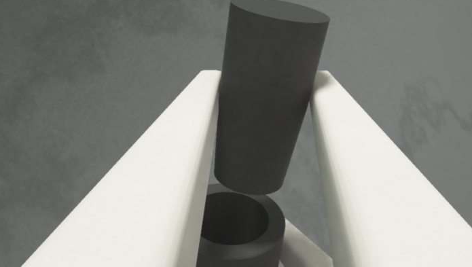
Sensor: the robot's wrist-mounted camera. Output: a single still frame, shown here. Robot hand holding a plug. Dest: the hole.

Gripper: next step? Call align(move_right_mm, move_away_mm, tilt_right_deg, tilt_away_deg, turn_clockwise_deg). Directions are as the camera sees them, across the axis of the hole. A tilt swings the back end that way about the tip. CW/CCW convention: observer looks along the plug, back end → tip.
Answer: align(-4.0, 1.8, -3, -6, 0)
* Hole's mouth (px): [229, 216]
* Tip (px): [248, 175]
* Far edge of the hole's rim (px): [232, 192]
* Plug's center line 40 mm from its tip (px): [276, 31]
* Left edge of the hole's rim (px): [189, 212]
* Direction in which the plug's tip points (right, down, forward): [-0.18, 0.92, 0.36]
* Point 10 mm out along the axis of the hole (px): [232, 188]
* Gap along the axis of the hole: 16.0 mm
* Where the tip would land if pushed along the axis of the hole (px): [242, 222]
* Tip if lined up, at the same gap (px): [234, 170]
